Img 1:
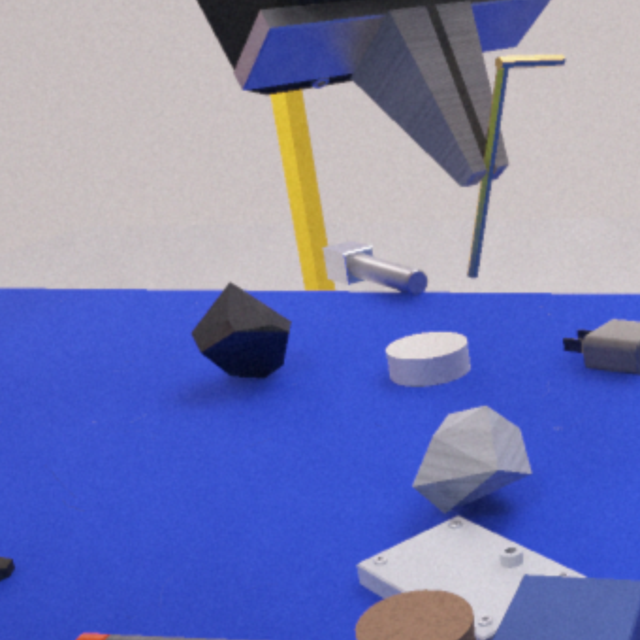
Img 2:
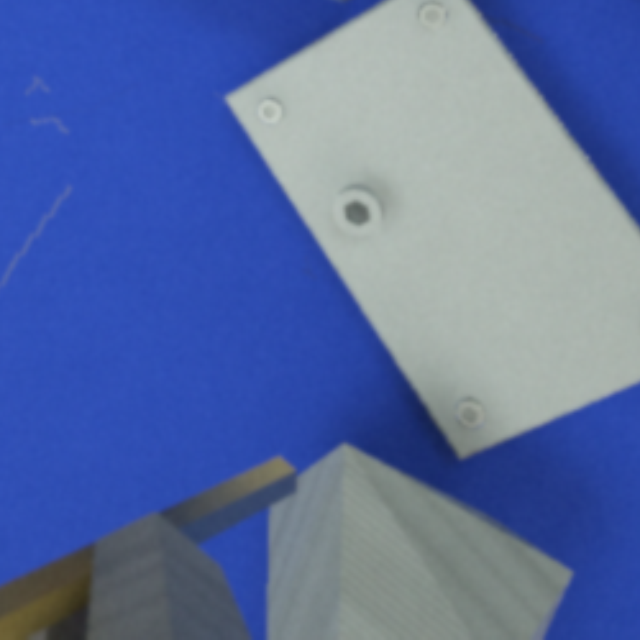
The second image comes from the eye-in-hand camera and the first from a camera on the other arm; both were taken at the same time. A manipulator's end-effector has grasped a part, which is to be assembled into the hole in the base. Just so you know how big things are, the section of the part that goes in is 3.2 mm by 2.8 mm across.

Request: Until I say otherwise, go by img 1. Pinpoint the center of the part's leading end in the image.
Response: (472, 276)
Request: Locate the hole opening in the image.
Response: (510, 550)
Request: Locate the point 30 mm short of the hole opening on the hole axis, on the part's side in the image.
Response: (500, 459)
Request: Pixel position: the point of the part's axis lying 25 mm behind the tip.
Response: (485, 189)
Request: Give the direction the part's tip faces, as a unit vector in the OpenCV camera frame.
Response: [-0.16, 0.86, 0.49]
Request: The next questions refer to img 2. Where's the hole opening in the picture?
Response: (357, 213)
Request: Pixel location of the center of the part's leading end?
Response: (281, 476)
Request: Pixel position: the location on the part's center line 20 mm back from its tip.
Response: (168, 533)
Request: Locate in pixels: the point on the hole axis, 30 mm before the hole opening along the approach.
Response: (334, 266)
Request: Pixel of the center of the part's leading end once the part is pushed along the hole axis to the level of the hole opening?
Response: (369, 230)
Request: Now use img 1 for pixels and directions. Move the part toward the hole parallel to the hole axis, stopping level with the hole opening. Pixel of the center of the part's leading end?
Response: (504, 547)
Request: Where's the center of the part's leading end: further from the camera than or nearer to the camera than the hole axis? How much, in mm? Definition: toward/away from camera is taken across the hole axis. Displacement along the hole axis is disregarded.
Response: 2.3 mm further
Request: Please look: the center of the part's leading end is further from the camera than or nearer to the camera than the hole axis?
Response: further
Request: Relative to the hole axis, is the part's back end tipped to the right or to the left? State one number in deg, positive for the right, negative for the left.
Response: 14.0
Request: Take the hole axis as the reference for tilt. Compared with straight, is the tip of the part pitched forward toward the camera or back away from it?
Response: The tip is pitched back away from the camera.
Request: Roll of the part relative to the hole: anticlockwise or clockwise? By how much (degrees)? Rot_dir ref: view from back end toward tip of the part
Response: Can't tell exactly from this view: probably between 19.0° clockwise and 10.0° anticlockwise. I'd look again from closer, or from another side.
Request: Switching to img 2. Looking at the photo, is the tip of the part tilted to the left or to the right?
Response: To the right.
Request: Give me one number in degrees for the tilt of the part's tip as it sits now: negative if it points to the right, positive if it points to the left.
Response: -13.3°
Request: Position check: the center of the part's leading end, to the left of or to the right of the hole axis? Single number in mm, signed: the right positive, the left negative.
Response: 1.7
